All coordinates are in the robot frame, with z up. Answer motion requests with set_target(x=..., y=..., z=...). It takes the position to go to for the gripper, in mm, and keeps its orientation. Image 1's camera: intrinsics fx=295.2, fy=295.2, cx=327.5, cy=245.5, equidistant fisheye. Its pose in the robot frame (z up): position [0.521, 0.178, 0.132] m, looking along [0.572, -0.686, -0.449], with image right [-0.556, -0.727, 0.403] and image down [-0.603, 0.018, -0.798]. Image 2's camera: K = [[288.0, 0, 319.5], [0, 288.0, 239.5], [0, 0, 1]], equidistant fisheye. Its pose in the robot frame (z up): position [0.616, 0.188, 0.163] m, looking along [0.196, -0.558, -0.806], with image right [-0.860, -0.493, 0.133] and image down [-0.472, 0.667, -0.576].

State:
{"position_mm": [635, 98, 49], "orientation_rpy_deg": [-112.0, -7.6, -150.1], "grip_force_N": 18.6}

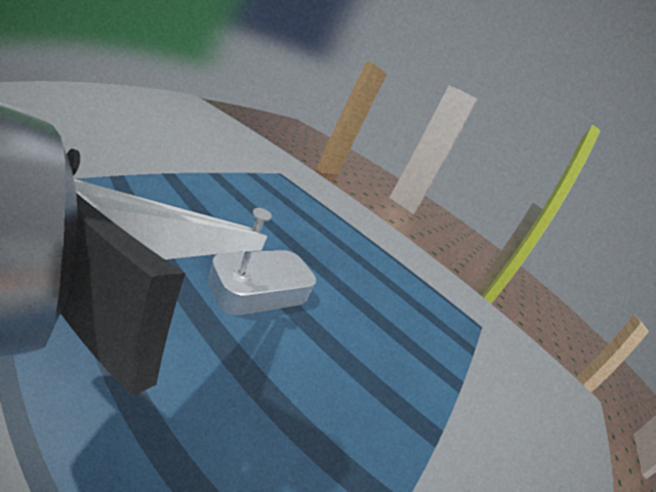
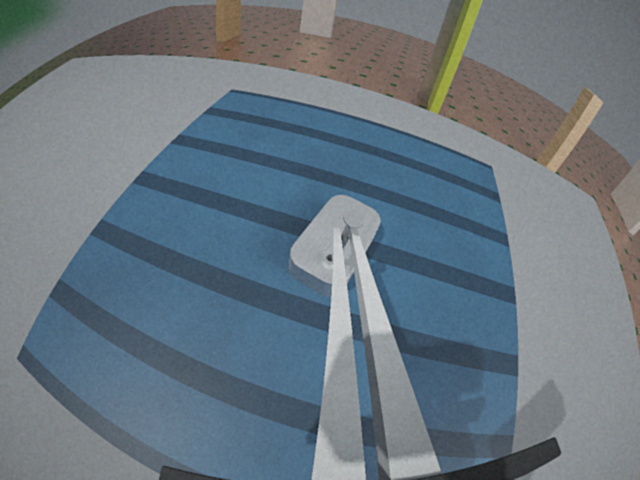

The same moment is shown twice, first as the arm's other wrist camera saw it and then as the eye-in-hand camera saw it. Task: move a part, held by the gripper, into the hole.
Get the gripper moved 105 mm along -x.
set_target(x=530, y=98, z=49)
